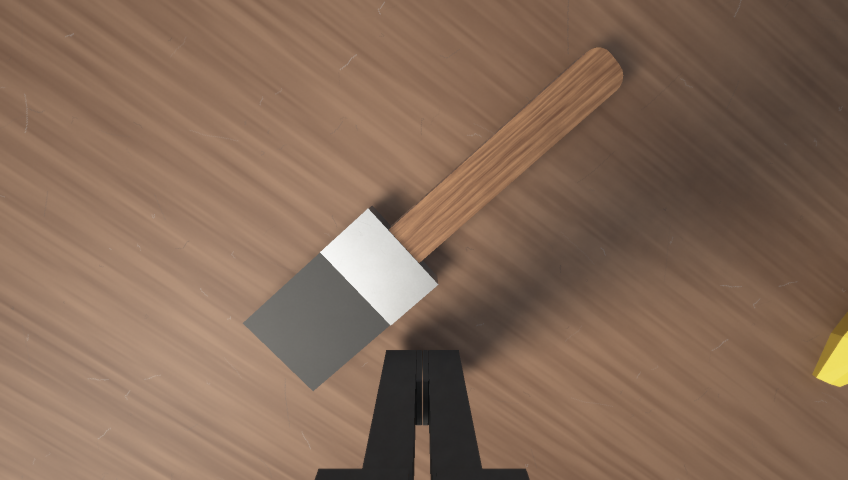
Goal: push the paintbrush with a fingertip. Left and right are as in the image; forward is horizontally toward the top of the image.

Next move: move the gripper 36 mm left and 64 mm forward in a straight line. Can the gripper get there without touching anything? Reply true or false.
false
